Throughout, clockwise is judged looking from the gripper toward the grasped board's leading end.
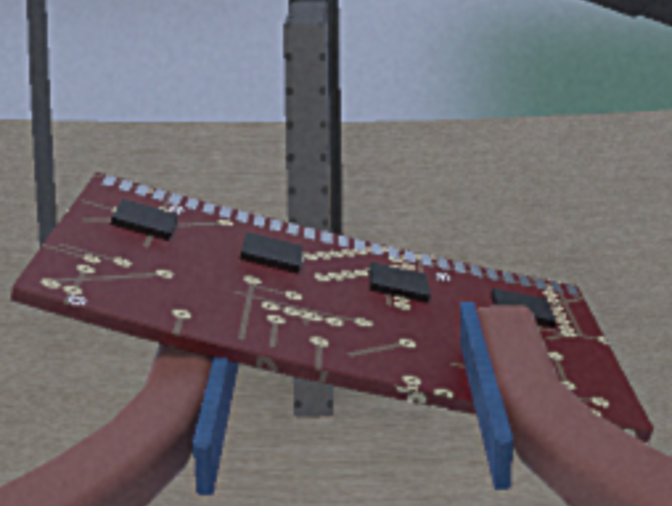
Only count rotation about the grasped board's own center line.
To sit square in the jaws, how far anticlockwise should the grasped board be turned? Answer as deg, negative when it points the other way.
15
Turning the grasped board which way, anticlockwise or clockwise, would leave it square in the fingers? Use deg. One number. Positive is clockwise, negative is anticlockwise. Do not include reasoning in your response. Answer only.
-15
